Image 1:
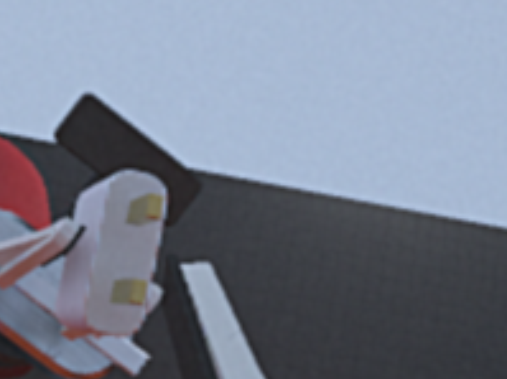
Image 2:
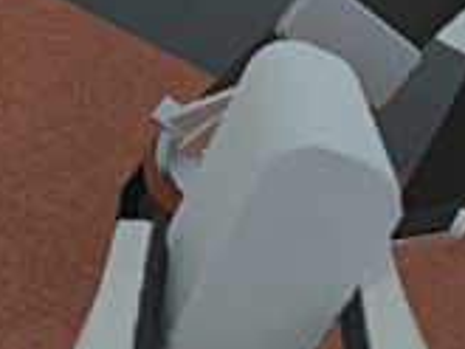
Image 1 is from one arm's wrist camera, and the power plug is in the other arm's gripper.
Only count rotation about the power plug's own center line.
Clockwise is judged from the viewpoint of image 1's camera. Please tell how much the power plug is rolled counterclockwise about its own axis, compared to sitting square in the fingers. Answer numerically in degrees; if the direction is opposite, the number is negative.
25
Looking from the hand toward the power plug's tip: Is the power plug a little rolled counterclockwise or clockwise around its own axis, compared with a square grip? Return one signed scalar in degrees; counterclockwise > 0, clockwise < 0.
-25
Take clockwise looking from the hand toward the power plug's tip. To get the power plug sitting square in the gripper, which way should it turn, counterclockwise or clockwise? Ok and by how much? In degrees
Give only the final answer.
Counterclockwise, 25°
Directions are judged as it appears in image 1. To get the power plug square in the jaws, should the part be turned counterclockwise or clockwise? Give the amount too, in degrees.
Clockwise, 25°
